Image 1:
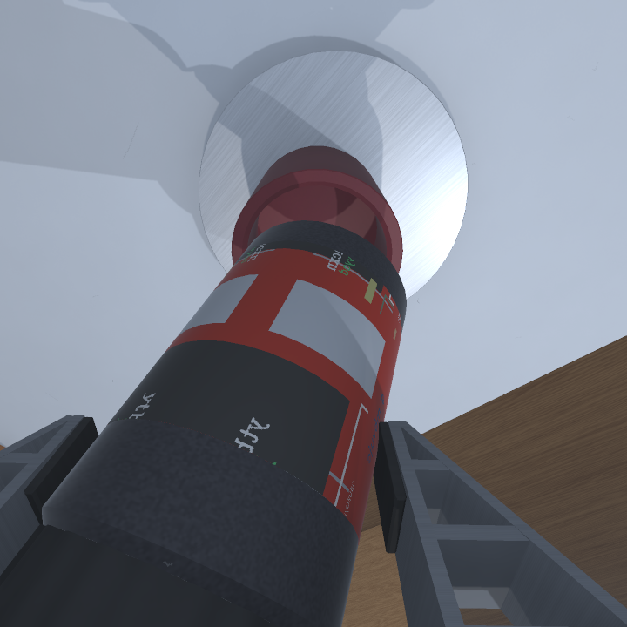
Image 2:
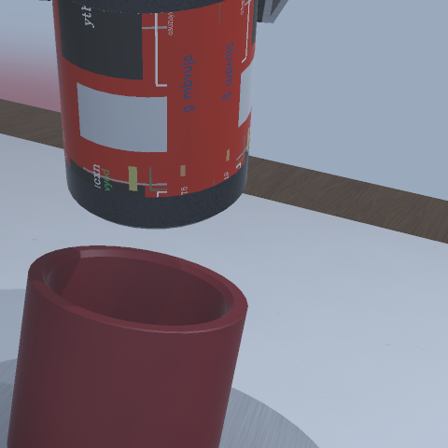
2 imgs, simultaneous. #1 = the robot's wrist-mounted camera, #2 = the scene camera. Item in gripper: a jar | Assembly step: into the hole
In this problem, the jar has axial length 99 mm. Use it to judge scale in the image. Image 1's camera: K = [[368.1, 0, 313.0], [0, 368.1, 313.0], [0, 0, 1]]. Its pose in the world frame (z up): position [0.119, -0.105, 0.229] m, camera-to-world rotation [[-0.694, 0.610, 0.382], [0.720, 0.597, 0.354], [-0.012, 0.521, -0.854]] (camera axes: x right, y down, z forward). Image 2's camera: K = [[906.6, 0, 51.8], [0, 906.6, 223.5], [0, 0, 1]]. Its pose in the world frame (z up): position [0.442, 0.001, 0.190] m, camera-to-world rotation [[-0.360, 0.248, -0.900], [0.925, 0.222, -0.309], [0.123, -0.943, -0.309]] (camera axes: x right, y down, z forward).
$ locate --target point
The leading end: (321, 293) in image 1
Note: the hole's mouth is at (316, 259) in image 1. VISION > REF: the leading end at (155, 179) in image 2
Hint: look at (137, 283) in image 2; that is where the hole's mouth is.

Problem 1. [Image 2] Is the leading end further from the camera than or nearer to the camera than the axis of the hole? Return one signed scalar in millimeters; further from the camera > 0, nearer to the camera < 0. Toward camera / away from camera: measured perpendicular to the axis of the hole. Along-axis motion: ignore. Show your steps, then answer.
Image 2: leading end at (155, 179), hole at (137, 283)
Image 1: leading end at (321, 293), hole at (316, 259)
Let g be the gap along the axis, d the offset away from image 2's camera, and s the offset to the right in image 2
s ≈ 0.3 mm
In image 2 it looks 34.3 mm out along the axis: 0.93 g + 0.36 d = 34.3
In image 1 it looks 11.7 mm out along the axis: 0.39 g - 0.79 d + 0.47 s = 11.7
Solving: g = 35.7 mm, d = 3.0 mm
Answer: 3.0

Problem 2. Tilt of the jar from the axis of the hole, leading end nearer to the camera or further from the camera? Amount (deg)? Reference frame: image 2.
20 degrees further

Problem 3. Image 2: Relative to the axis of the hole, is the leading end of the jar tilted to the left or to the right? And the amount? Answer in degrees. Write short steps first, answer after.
Leading end at (155, 179)
50 mm back along its center line: (154, 37)
If it were straight, that would be at (181, 23)
The difference has a component of 24.1 px to the left
At about 3.35 px/mm, that's 24.1 / 3.35 = 7.2 mm
Its back end leans asin(7.2 / 50) = 8° that way, so its leading end points to the right
Answer: 8 degrees right

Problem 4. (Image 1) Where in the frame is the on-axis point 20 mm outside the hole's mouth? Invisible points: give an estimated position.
(316, 279)

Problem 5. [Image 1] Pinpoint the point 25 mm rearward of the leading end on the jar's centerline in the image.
(297, 346)

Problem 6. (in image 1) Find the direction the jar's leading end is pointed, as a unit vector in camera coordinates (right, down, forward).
[0.31, -0.66, 0.68]

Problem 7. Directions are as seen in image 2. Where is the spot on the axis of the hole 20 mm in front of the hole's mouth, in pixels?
(147, 227)

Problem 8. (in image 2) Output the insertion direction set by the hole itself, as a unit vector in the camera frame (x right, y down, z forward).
[-0.12, 0.94, 0.31]

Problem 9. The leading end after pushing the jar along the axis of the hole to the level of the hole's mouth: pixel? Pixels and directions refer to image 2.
(139, 281)

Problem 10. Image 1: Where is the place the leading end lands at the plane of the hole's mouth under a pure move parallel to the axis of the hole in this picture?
(321, 254)

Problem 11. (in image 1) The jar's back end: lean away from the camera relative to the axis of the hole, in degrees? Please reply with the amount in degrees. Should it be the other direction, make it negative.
13

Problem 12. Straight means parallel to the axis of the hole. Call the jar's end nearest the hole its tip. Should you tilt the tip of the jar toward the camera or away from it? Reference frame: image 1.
away
